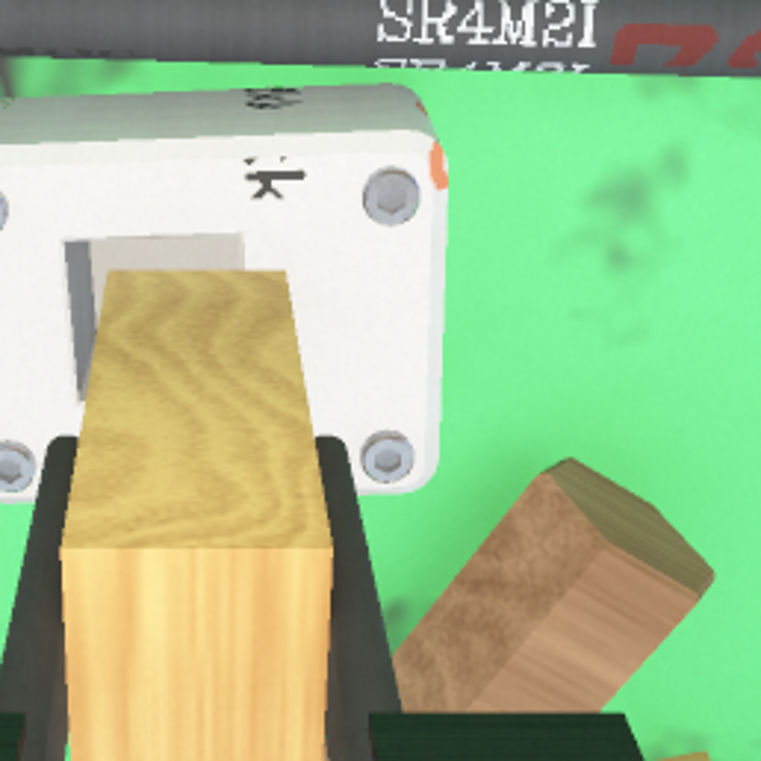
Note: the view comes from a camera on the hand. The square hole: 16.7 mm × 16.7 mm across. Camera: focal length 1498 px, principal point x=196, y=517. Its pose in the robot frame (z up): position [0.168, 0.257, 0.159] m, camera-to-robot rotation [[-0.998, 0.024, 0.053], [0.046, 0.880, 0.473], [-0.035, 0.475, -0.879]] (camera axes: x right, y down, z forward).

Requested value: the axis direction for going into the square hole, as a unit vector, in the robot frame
[0.00, 0.00, -1.00]
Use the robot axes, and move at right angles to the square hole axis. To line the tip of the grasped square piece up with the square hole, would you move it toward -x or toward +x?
+x
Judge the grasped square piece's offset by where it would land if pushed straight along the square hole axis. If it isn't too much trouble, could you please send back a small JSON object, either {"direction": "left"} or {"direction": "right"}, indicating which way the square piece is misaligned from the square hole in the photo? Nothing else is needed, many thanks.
{"direction": "right"}
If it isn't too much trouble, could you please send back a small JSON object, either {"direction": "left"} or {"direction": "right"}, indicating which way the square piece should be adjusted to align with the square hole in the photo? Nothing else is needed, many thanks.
{"direction": "left"}
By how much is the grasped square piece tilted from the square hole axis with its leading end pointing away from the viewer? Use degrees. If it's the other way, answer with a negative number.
1
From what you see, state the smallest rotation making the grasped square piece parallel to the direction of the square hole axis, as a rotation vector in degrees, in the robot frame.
[-1, 2, 0]
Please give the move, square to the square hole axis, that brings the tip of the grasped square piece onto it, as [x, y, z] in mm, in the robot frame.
[4.3, -0.1, 0.0]
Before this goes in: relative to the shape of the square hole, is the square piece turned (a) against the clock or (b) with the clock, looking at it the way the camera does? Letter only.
b
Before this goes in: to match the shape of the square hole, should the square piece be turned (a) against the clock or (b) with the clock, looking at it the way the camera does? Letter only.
a
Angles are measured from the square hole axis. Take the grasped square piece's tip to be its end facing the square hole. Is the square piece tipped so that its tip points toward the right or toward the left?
Its tip points toward the left.
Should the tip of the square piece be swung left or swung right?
It should be swung right.
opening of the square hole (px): x=155, y=323
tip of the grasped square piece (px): x=196, y=352
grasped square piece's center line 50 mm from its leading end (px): x=196, y=639
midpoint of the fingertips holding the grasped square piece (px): x=196, y=495
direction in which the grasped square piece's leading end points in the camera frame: [0.00, -0.46, 0.89]
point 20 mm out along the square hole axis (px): x=142, y=407
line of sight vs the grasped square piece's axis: 21 deg
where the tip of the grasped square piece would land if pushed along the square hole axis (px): x=199, y=322
